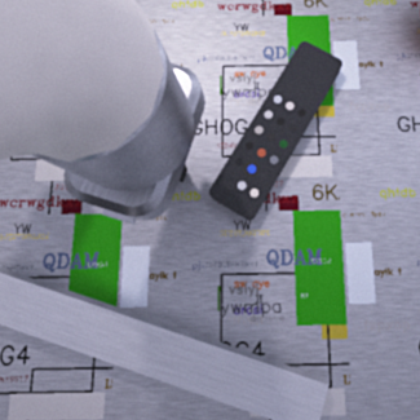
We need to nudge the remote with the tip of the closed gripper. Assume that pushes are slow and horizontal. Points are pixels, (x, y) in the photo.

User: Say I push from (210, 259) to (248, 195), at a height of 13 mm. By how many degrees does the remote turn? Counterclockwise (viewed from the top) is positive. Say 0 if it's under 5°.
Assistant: 0
